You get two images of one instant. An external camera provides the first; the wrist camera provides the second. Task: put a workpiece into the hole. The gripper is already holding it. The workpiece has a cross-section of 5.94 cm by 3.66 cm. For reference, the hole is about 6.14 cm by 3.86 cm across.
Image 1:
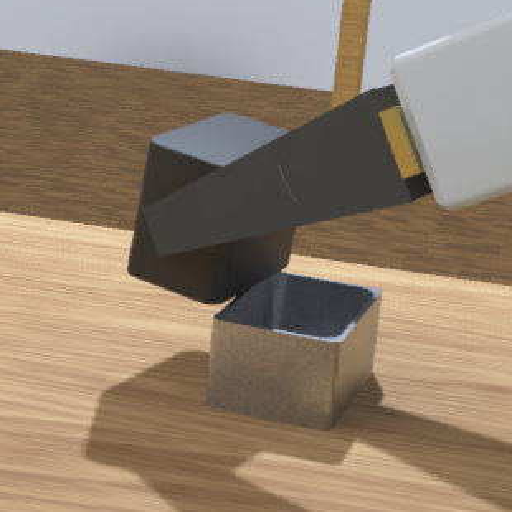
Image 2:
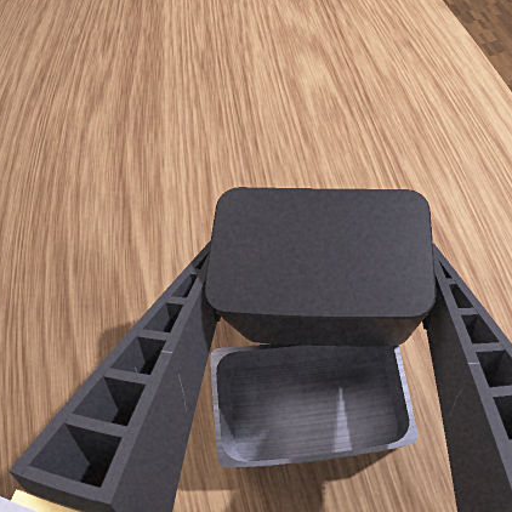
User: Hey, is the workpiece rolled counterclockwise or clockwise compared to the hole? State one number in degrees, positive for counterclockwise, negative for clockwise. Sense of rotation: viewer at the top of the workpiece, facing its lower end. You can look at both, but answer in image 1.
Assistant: -10
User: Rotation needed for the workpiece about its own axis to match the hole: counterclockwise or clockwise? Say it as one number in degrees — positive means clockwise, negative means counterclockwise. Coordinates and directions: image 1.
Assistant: -10
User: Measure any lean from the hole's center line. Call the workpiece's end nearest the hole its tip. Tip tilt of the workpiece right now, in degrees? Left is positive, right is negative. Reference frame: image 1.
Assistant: +5°
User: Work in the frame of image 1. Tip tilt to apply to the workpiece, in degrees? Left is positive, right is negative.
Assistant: -5°
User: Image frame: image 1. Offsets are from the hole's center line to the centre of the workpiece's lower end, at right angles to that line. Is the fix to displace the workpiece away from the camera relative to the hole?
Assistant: No
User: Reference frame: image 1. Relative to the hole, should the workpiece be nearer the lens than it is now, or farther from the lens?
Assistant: Nearer
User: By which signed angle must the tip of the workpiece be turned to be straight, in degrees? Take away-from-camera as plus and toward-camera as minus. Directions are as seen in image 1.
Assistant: -5°
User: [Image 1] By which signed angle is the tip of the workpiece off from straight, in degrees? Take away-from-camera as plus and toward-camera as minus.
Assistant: +5°
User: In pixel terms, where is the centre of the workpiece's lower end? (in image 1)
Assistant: x=209, y=268
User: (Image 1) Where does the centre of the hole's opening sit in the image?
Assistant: x=301, y=303
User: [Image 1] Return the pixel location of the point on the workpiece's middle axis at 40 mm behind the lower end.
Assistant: x=230, y=158
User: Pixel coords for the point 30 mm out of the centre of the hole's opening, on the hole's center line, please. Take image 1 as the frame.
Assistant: x=311, y=215
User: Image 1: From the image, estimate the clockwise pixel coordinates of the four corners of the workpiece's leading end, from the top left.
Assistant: x=121, y=272, x=205, y=233, x=292, y=264, x=214, y=308
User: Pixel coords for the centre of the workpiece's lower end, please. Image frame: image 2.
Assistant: x=326, y=295
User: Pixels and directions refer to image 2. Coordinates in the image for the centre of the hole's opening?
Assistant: x=310, y=399
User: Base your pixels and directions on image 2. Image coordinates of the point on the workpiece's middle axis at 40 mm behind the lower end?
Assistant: x=321, y=257
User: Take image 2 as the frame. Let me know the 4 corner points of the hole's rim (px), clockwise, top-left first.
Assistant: x=215, y=353, x=390, y=332, x=413, y=438, x=223, y=462
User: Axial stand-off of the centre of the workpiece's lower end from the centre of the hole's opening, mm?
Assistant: 3.1 mm
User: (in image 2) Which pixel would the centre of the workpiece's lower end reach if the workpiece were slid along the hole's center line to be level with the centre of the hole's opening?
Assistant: x=326, y=298
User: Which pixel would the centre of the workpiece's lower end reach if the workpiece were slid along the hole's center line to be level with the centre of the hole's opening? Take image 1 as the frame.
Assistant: x=208, y=276
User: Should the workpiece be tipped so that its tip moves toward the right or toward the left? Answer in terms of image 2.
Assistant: Its tip should move toward the left.
